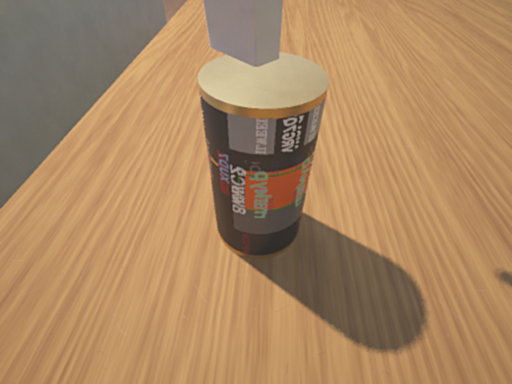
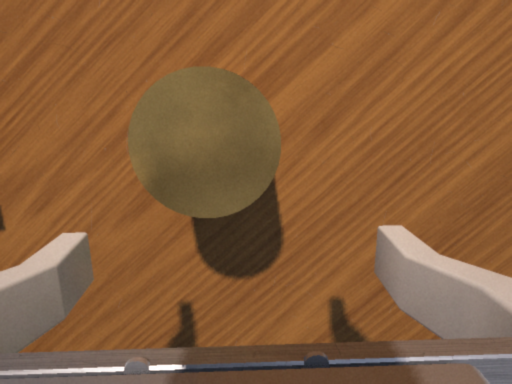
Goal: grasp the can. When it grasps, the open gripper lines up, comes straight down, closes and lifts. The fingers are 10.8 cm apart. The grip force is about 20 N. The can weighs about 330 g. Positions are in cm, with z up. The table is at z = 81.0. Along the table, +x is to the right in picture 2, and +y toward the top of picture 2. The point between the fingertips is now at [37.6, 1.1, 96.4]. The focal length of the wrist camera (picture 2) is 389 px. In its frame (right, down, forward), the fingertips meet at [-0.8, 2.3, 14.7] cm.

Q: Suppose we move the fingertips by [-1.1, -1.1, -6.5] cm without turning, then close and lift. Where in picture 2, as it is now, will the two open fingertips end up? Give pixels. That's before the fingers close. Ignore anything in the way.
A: [117, 224] and [315, 220]

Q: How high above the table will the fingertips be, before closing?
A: 8.9 cm

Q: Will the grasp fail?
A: Yes.

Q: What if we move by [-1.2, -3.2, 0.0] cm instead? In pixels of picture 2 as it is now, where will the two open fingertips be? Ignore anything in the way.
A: [69, 332] and [339, 324]

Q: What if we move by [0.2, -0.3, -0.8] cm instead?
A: [105, 253] and [374, 247]

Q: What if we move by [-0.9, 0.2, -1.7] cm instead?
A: [83, 236] and [342, 230]

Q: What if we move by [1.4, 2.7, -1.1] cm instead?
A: [129, 180] and [406, 175]
